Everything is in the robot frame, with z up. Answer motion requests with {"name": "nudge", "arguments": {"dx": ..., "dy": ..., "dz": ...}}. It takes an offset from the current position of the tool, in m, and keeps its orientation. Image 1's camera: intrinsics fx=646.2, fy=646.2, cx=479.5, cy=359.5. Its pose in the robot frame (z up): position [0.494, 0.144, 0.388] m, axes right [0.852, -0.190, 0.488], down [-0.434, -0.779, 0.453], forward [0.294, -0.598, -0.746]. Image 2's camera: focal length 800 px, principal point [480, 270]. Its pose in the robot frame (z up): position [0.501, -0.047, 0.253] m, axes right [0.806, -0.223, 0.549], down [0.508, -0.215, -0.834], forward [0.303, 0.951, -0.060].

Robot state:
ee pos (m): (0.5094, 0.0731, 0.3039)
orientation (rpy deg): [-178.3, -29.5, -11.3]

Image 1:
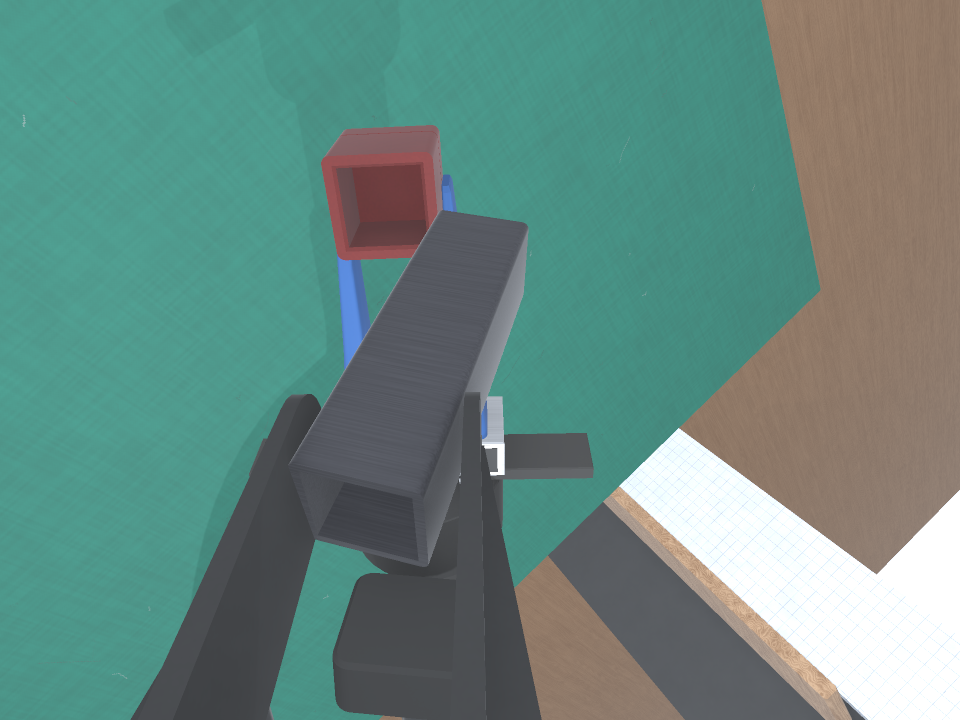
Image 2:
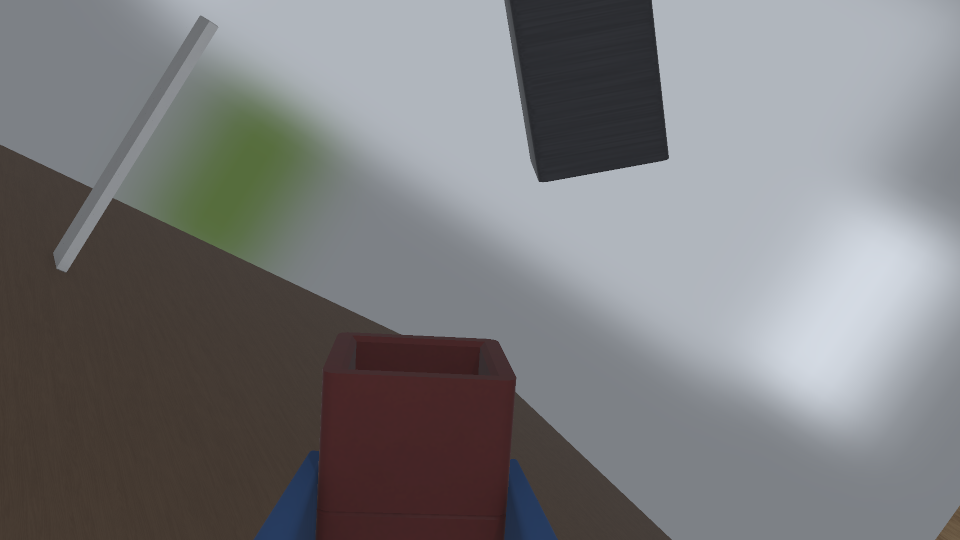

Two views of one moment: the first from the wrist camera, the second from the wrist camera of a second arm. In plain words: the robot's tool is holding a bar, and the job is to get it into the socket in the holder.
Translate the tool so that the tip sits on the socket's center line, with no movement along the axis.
{"name": "nudge", "arguments": {"dx": -0.0227, "dy": 0.0038, "dz": -0.0131}}
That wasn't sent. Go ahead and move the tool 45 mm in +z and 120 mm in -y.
{"name": "nudge", "arguments": {"dx": 0.0000, "dy": -0.1200, "dz": 0.0450}}
